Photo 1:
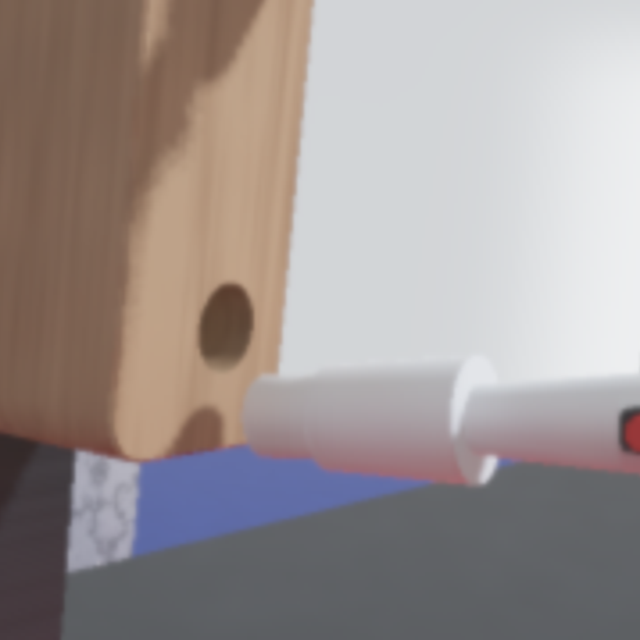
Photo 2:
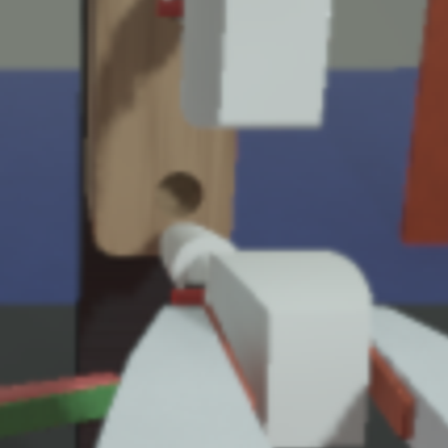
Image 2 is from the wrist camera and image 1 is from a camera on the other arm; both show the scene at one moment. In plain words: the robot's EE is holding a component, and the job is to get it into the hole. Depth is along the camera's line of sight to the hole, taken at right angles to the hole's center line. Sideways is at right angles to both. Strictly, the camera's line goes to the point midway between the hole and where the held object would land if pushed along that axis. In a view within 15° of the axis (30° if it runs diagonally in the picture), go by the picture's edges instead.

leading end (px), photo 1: (262, 416)
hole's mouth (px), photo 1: (226, 327)
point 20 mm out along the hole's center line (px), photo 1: (408, 358)
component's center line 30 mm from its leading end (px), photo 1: (568, 421)
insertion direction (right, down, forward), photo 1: [-0.83, -0.13, 0.54]
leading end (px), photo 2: (181, 244)
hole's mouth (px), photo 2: (179, 195)
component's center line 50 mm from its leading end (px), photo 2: (253, 315)
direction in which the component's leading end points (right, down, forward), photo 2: [-0.07, -0.20, 0.98]
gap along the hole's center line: 5 mm
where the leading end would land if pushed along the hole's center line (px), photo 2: (177, 234)
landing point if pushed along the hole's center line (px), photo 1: (219, 407)
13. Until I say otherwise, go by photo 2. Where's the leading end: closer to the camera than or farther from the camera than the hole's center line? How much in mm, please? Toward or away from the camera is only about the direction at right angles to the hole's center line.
farther, 7 mm
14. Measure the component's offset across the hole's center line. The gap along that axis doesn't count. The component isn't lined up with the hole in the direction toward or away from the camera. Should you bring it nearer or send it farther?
Nearer
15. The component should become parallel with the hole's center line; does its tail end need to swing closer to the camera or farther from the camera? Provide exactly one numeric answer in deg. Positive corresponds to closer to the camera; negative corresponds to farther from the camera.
-6
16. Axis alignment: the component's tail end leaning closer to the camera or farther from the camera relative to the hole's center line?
closer
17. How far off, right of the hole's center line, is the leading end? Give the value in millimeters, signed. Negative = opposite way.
-3
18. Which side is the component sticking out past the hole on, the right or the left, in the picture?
left
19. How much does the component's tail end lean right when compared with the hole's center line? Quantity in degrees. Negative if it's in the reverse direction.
7
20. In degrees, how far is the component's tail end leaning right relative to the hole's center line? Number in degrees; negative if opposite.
7
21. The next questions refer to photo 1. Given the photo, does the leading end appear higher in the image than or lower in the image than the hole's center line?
lower
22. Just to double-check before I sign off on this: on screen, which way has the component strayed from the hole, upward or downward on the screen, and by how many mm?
Downward, 8 mm
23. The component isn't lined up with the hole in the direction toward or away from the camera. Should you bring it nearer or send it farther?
Nearer
